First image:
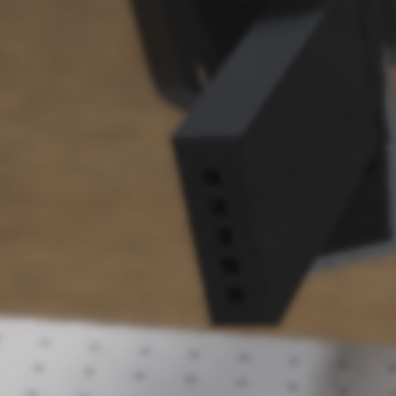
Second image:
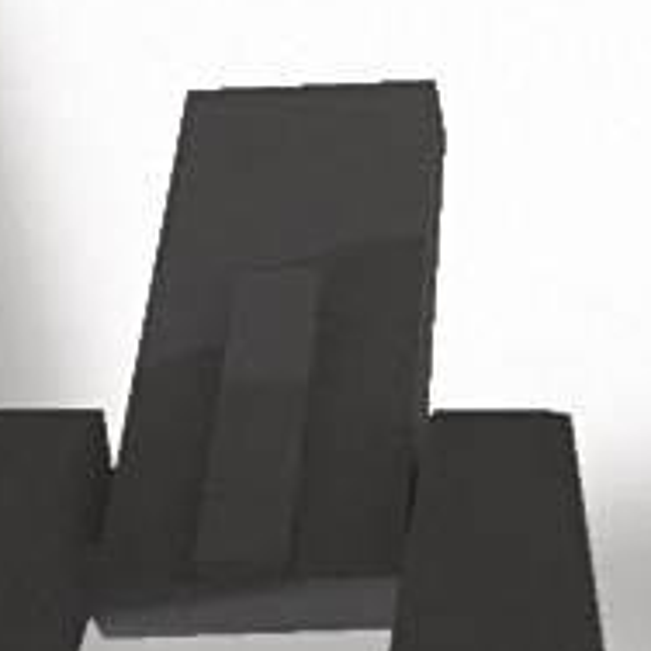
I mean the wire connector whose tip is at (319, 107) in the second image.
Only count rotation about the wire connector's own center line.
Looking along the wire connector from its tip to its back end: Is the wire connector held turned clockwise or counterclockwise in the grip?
Clockwise
